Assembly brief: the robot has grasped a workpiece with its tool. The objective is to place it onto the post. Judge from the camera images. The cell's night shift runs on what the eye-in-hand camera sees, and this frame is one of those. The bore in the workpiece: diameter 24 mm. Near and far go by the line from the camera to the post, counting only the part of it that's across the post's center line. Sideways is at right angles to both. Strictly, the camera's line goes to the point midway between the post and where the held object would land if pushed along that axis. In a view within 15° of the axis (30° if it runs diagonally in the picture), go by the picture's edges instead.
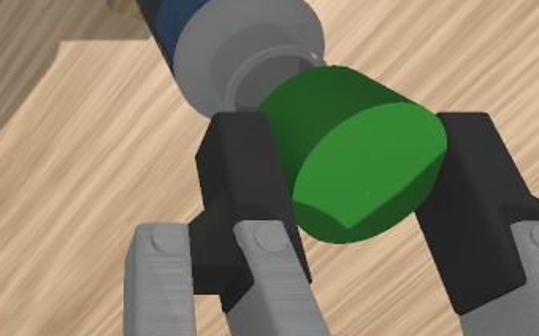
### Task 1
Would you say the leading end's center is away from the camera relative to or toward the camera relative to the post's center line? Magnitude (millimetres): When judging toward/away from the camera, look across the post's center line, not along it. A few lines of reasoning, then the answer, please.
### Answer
Leading end at (310, 132), post at (278, 95)
Gap along the axis ≈ 16.8 mm
Pushed straight on, it lands at (278, 94)
Its miss has a component of 0.0 px toward the camera
Scale that way ≈ 3.88 px/mm
Offset = 0.0 / 3.88 = 0.0 mm
So: 0.0 mm
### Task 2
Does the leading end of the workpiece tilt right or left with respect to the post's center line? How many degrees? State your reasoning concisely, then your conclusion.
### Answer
Leading end at (310, 132)
10 mm back along its center line: (342, 157)
If it were straight, that would be at (332, 159)
The difference has a component of 9.3 px right
At about 6.06 px/mm, that's 9.3 / 6.06 = 1.5 mm
Its tail end leans asin(1.5 / 10) = 9° that way, so its leading end points left
So: left, 9 degrees
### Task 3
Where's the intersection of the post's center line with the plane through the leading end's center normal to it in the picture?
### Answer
(309, 132)
